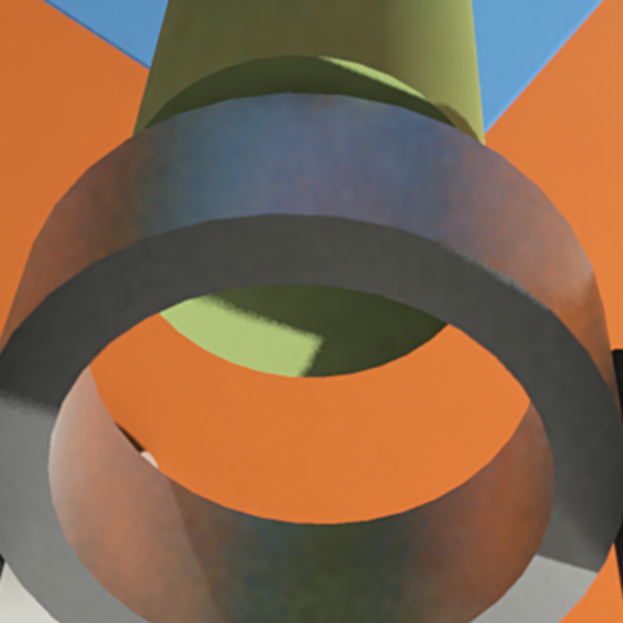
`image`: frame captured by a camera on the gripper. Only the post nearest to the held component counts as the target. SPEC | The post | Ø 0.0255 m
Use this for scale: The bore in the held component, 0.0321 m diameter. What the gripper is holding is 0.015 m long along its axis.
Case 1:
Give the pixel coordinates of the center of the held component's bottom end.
(315,356)
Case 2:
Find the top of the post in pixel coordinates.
(306,228)
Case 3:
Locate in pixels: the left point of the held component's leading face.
(18,332)
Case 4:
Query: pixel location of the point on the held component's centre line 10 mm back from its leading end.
(308,445)
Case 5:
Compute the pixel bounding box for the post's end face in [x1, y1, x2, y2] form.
[118, 55, 491, 377]
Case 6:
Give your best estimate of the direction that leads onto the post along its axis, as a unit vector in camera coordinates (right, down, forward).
[-0.04, -0.62, 0.78]
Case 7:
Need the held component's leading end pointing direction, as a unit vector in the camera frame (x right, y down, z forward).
[-0.03, -0.63, 0.78]
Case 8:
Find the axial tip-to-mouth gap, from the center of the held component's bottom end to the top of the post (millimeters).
1.8 mm
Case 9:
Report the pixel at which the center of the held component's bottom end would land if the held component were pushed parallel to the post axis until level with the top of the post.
(316,342)
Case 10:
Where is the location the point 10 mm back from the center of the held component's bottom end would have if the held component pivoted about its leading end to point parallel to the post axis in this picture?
(309,444)
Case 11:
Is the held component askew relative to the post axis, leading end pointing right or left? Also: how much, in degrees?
0°
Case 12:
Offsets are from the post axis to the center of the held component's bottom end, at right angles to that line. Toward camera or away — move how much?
9.4 mm toward the camera.
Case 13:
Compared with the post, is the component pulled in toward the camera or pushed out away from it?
Pushed out
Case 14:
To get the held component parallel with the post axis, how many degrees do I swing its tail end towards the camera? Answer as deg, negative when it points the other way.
0
